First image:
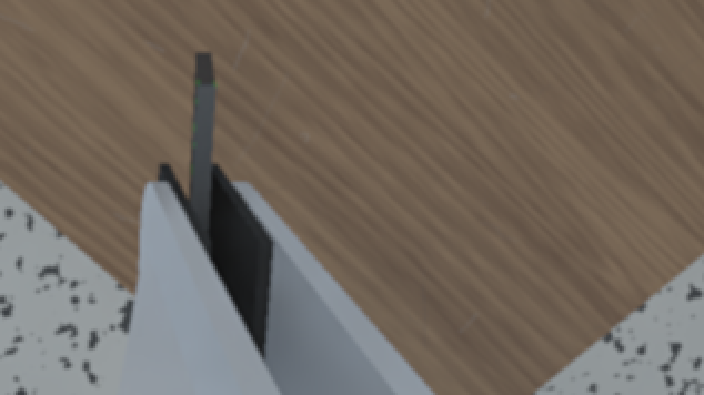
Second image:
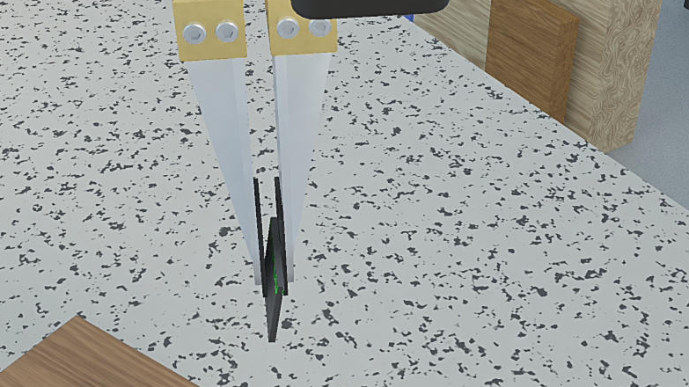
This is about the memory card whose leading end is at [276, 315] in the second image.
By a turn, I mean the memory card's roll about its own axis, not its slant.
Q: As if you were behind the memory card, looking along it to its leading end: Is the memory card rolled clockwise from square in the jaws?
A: No
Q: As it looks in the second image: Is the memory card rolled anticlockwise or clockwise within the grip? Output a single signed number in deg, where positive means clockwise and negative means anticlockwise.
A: 9.2
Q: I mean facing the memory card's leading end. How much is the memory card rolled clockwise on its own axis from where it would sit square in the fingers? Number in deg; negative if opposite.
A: 9.2
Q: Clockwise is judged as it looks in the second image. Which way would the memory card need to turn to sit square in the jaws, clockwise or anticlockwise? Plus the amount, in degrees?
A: Anticlockwise, 9.2°
